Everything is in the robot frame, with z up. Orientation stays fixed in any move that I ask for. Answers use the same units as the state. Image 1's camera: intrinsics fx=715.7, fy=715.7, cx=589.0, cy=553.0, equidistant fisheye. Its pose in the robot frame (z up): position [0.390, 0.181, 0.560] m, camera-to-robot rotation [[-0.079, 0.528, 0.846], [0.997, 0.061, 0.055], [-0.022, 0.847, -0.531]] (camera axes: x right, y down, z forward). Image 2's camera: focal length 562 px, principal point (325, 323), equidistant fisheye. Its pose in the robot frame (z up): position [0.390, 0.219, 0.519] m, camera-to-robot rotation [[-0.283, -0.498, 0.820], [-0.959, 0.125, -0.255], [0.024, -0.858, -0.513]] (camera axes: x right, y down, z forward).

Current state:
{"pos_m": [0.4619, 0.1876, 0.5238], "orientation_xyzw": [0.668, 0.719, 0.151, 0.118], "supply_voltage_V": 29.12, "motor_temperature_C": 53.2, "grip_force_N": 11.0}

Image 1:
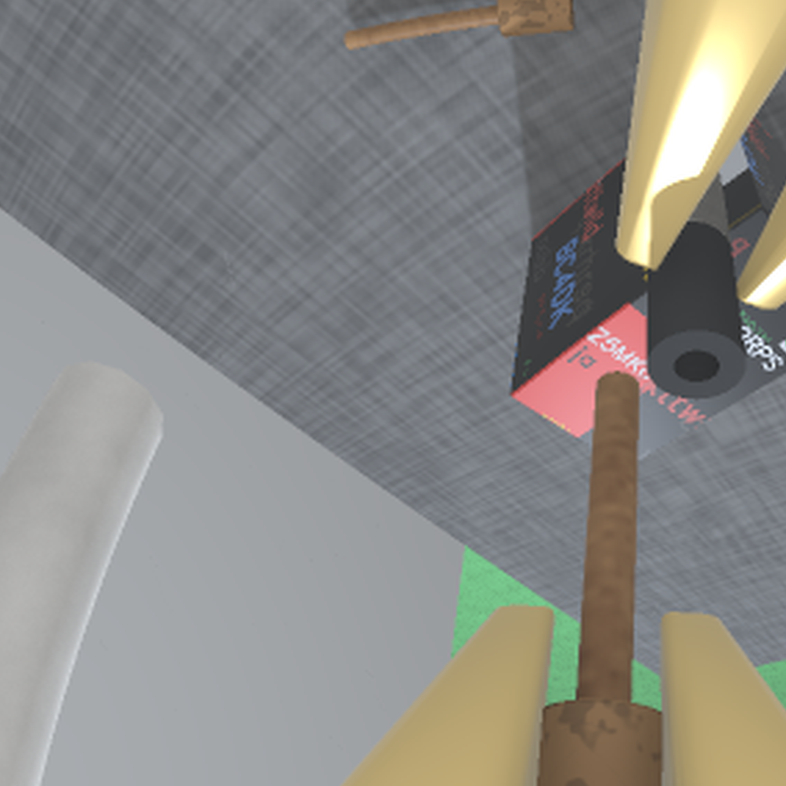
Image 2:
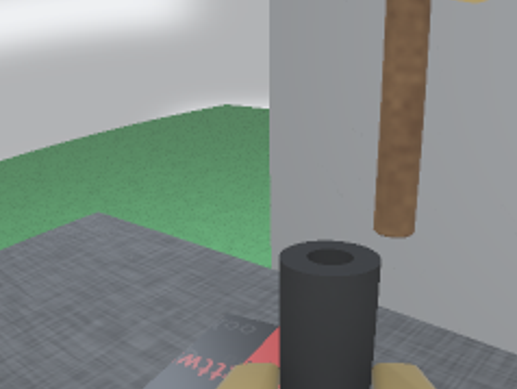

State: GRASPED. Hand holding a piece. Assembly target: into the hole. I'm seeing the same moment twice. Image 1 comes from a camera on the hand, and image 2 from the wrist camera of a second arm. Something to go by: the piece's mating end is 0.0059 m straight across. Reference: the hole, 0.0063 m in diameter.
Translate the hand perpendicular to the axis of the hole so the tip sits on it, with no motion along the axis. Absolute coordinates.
[0.4586, 0.1980, 0.5243]

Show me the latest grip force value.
11.0 N

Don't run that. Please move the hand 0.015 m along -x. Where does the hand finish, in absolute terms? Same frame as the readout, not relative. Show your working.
Now at [0.4619, 0.1876, 0.5238]
Move by [-0.0150, 0.0000, 0.0000]
x: 0.4619 - 0.0150 = 0.4469
y: 0.1876 + 0.0000 = 0.1876
z: 0.5238 + 0.0000 = 0.5238
Final answer: [0.4469, 0.1876, 0.5238]
